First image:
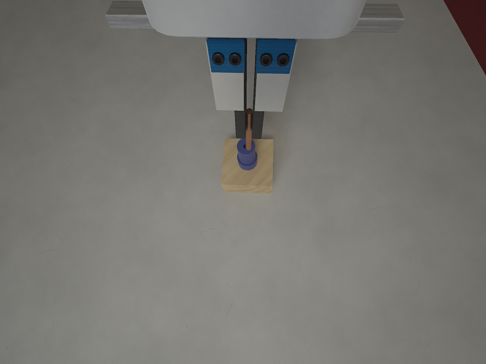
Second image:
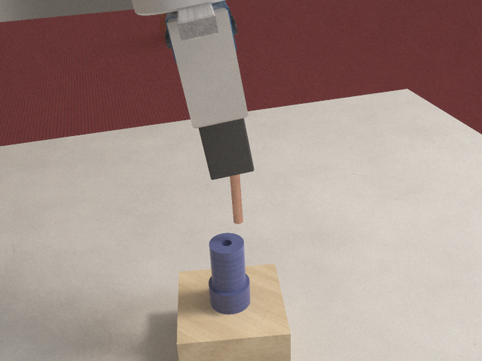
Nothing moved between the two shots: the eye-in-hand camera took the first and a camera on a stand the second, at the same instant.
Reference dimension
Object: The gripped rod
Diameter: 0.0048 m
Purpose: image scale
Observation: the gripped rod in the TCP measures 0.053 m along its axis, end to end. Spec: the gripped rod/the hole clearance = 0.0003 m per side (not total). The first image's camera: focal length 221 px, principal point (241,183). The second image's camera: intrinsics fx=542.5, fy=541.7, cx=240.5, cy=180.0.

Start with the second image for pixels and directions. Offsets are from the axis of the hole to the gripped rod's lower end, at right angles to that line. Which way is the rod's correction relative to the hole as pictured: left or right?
Left
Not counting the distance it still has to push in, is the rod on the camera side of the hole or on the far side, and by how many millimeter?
On the far side, 3.3 mm.
